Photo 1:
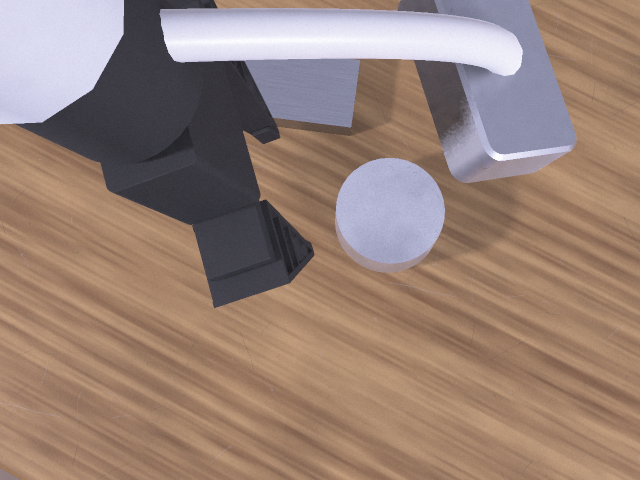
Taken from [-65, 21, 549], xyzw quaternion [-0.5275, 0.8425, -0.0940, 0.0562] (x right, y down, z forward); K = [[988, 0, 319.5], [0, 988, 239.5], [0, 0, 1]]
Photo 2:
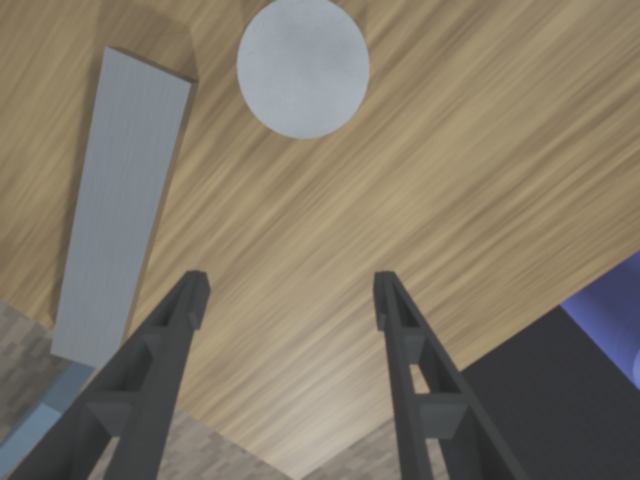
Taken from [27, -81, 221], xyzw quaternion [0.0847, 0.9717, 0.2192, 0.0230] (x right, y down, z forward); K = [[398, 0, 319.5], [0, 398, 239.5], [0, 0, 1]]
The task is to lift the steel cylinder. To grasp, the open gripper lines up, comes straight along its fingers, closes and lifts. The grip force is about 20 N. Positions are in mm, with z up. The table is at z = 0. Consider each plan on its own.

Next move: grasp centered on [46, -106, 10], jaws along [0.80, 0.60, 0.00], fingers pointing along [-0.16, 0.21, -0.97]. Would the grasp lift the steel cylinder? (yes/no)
no

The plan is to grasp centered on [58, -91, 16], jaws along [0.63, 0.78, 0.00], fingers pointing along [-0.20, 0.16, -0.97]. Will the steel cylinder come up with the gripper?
No
